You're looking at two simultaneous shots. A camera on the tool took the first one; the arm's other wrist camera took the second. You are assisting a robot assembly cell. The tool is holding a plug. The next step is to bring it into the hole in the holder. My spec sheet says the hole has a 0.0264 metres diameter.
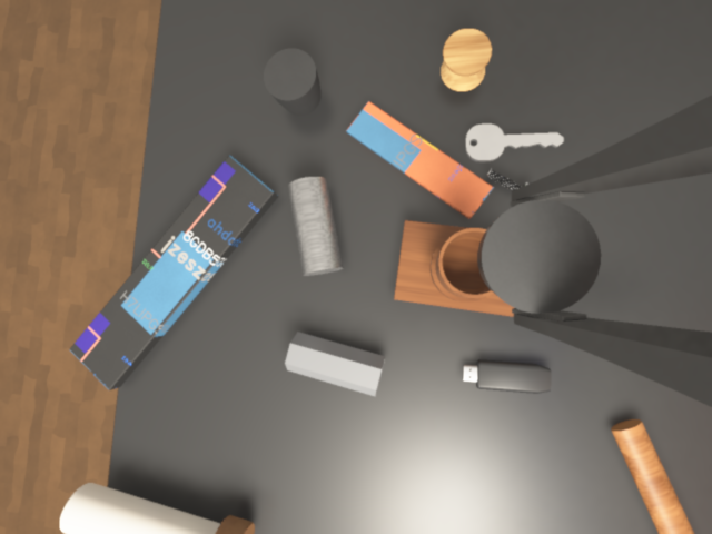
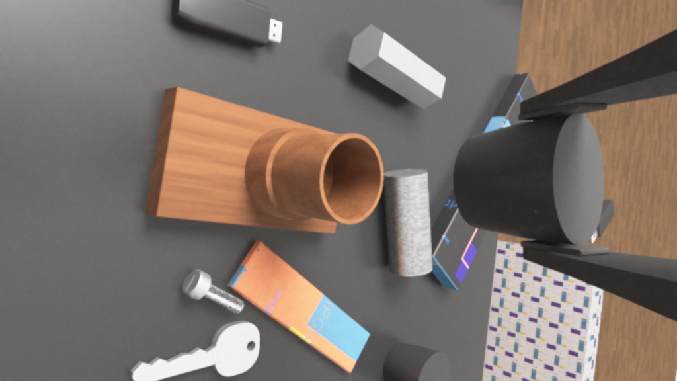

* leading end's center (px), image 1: [516, 257]
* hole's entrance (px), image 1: [474, 262]
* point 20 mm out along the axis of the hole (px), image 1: [482, 258]
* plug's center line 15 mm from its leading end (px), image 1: [530, 257]
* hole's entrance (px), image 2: [353, 179]
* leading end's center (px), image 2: [479, 181]
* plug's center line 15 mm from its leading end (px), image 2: [539, 180]
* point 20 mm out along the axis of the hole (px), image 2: [402, 183]
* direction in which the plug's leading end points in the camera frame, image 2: [-0.69, 0.01, 0.72]
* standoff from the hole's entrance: 48 mm
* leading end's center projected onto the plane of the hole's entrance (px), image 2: [342, 171]
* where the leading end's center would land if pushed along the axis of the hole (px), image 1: [487, 268]
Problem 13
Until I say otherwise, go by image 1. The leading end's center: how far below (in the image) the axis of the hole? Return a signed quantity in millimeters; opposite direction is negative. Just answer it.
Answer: +2
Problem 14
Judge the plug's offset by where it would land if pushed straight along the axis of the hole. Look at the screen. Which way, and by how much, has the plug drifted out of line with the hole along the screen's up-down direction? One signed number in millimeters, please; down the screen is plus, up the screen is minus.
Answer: +2 mm
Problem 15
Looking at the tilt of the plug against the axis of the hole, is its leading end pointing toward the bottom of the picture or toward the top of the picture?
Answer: up
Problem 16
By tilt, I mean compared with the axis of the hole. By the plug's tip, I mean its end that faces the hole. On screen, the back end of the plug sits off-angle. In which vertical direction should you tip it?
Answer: Up
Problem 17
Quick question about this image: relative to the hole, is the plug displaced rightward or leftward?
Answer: It's displaced rightward.
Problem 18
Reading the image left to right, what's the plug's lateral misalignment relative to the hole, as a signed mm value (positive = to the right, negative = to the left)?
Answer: +5 mm
